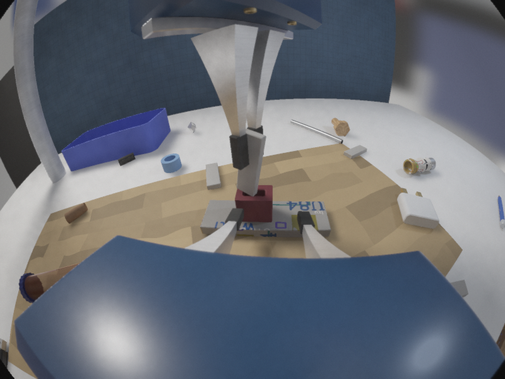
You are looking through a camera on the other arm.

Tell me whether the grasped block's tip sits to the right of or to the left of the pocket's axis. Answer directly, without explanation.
left
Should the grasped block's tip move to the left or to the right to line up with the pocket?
right
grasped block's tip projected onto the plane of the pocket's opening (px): (246, 192)
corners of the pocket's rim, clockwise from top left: (244, 189), (265, 189), (265, 195), (242, 195)
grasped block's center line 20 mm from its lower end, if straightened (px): (244, 167)
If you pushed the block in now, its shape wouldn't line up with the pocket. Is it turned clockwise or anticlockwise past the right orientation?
It's turned clockwise past it.
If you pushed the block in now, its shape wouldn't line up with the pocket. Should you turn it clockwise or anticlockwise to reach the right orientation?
Turn it anticlockwise.
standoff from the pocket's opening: 1.7 mm
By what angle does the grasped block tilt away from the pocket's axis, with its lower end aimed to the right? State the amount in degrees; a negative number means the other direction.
-9
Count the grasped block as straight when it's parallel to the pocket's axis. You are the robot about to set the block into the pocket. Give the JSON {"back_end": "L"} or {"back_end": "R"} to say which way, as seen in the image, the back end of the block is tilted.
{"back_end": "R"}
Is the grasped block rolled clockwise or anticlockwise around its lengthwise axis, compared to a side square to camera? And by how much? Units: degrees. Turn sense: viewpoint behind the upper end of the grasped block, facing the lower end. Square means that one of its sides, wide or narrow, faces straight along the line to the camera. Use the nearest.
30° clockwise
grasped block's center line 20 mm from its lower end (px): (249, 168)
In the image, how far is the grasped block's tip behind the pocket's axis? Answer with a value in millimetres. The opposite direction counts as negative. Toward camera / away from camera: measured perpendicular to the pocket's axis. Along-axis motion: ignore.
0.6
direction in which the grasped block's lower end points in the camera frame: [-0.11, 0.75, 0.65]
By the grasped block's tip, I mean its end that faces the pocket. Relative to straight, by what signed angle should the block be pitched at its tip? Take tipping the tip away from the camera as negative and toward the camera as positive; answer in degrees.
+3°
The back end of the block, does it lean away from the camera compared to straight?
No
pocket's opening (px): (254, 192)
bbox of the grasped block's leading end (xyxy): [237, 185, 256, 196]
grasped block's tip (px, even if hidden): (246, 190)
